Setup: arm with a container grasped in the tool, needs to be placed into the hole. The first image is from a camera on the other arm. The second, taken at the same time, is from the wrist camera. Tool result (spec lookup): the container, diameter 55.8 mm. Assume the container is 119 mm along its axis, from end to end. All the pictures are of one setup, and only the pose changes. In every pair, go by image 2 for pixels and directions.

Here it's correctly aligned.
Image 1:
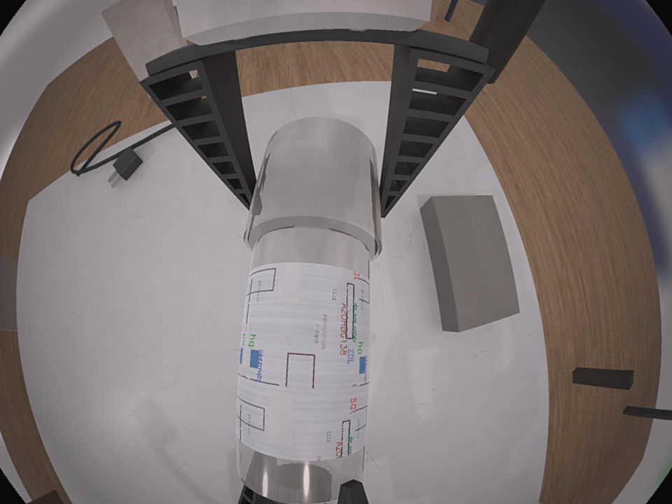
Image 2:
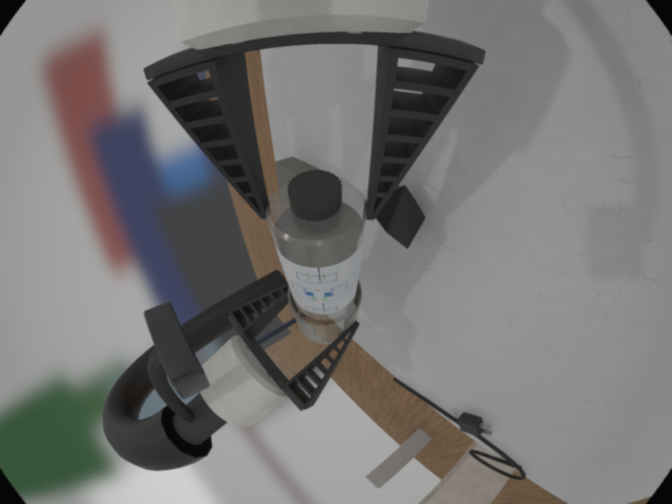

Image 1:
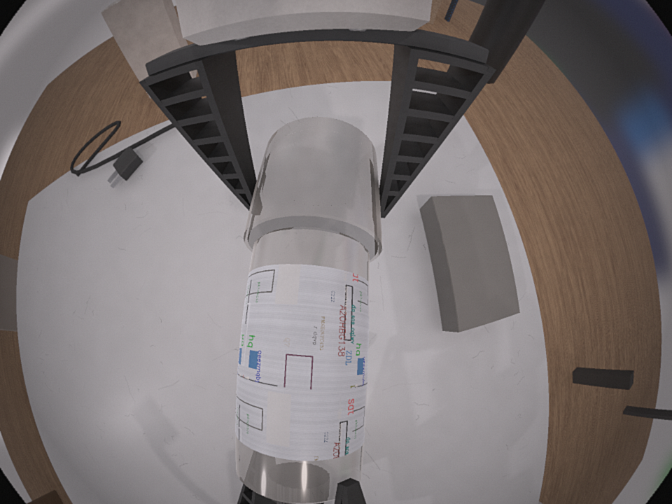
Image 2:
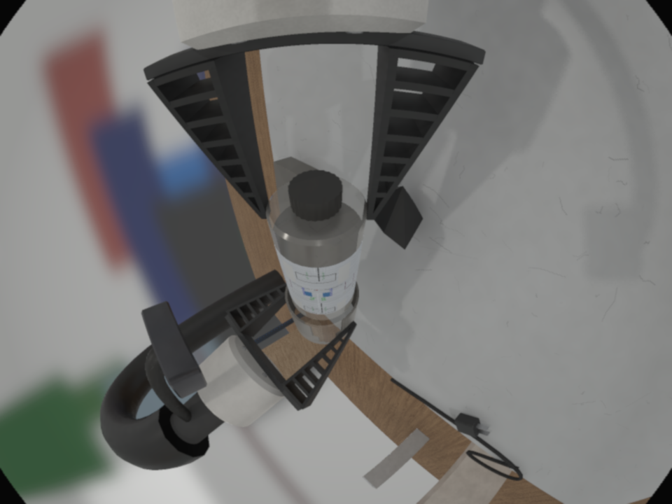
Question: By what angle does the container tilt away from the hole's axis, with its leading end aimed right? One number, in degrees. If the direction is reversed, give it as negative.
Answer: -1

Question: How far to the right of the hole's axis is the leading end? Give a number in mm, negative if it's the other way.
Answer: +0.5

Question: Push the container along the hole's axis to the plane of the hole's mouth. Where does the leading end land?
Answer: [322, 292]

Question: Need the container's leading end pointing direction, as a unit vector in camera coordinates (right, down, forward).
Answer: [-0.01, 0.58, 0.82]

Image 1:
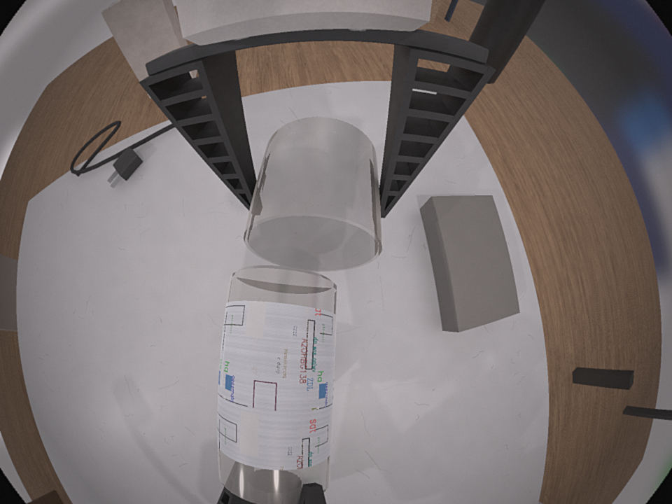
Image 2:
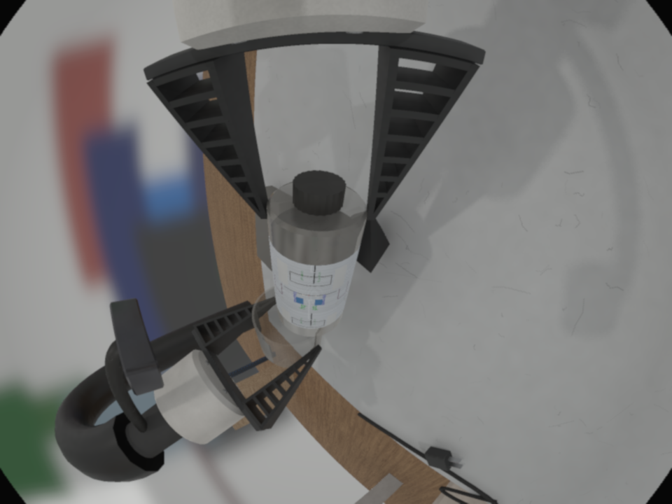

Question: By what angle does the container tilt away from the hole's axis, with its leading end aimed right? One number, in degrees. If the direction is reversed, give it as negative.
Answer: 0

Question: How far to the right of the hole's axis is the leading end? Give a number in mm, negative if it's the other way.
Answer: +19.3

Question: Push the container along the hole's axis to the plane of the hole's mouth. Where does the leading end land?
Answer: [309, 316]

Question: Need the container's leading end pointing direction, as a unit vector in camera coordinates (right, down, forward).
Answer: [-0.11, 0.71, 0.70]

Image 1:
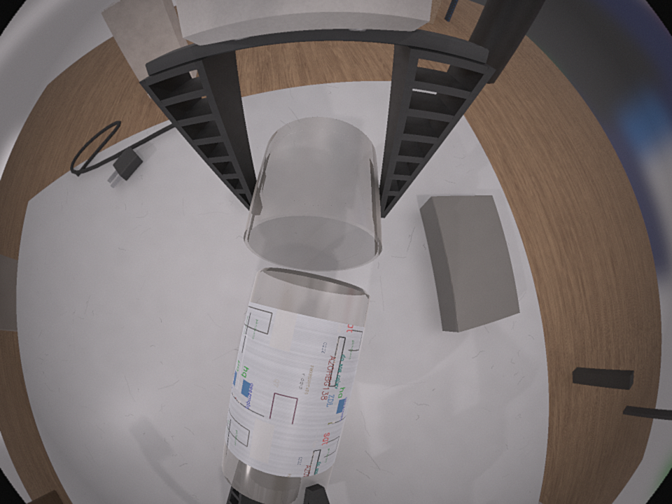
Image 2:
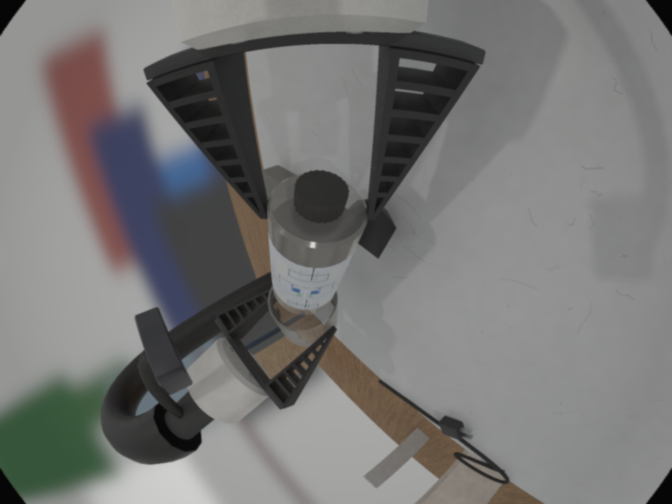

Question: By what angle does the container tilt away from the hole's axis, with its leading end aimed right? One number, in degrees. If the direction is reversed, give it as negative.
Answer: -10

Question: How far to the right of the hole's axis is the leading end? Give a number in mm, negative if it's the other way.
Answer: +4.5

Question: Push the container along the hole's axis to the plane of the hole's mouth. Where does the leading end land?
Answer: [305, 293]

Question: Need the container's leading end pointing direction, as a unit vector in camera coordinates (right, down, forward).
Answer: [-0.19, 0.53, 0.83]

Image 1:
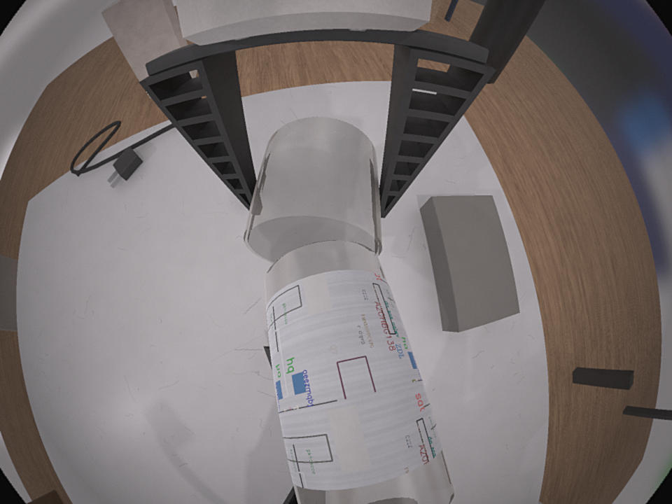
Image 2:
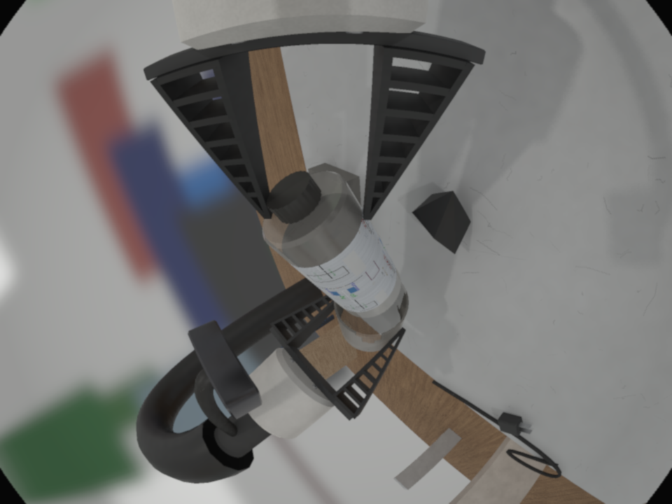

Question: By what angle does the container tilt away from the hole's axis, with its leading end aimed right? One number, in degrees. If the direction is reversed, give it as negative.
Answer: +21

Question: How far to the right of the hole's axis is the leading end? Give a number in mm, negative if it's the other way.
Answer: -1.5

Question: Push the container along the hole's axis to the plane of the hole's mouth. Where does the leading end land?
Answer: [369, 293]

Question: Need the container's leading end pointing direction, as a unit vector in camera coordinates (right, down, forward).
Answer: [0.46, 0.53, 0.71]

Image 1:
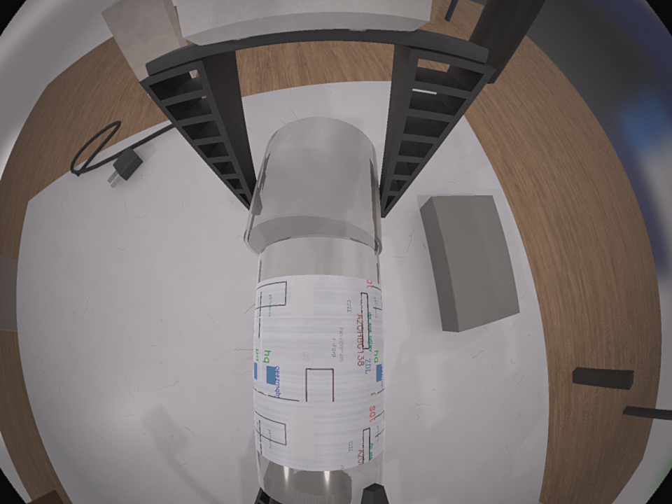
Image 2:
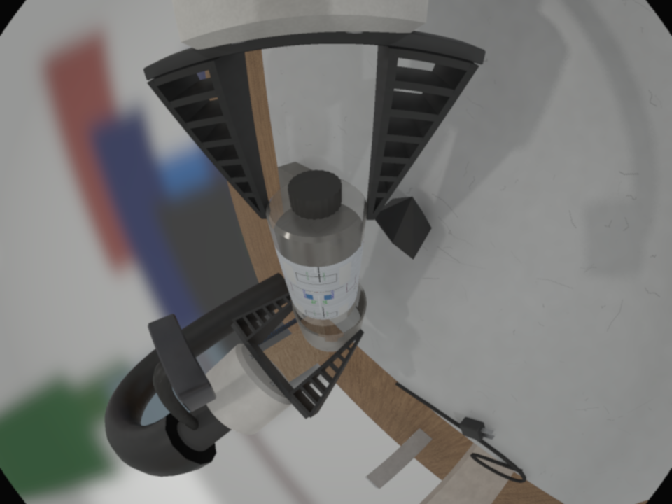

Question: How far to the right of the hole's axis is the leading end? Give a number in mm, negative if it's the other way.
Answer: -3.9

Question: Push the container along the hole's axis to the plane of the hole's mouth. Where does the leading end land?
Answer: [324, 299]

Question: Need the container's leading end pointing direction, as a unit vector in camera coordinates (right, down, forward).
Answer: [0.01, 0.63, 0.78]
